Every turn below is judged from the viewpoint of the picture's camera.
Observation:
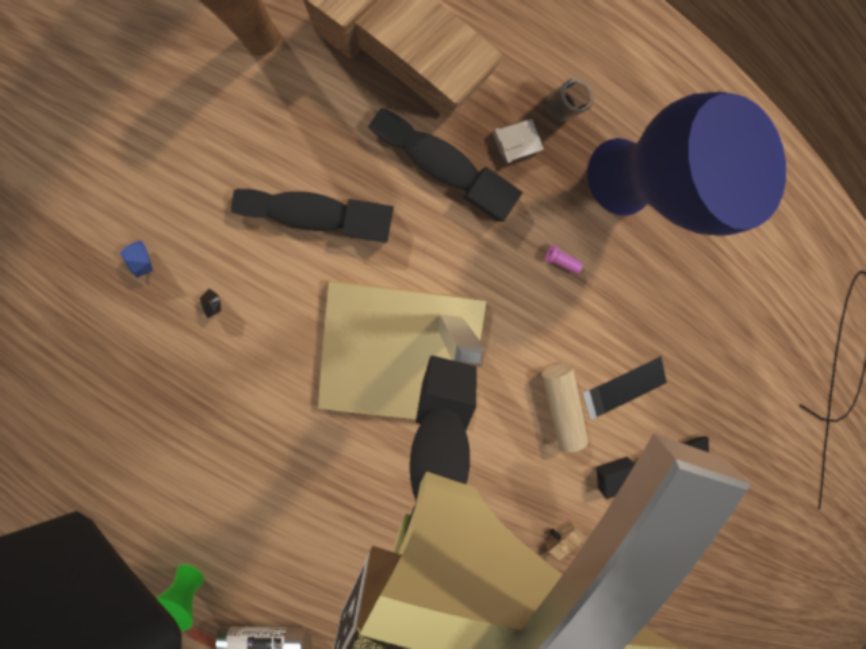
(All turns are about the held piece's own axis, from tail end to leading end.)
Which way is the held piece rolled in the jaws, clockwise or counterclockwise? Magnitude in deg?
Counterclockwise, 7°
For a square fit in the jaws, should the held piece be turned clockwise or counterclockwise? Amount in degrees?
Clockwise, 7°
